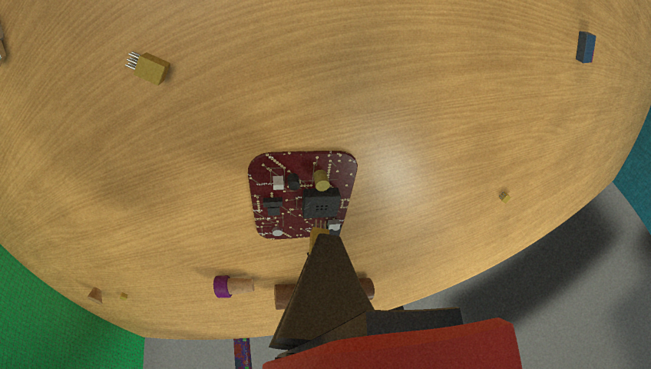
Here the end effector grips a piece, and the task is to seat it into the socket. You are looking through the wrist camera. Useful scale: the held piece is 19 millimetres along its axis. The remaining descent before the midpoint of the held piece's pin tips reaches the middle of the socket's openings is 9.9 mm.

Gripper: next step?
Swing the piece's rear end 11.3° right, pivoting on its leading end. Turn it 10.5° counterclockwise, as seen from its rear end. Shift the piece 0.27 cm right and 0.05 cm away from the camera. Then guide it straight in.

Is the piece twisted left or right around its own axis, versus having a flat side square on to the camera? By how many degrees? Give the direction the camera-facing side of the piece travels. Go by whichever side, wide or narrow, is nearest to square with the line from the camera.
Can't tell exactly from this view: somewhere between 3.0° right and 37.0° right. I'd look again from closer, or from another side.
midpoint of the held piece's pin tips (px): (319, 222)
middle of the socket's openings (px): (321, 207)
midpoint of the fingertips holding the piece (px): (324, 243)
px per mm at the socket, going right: 1.8
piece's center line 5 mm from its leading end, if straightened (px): (321, 229)
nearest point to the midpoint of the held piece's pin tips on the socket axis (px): (324, 221)
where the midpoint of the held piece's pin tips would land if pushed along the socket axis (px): (316, 208)
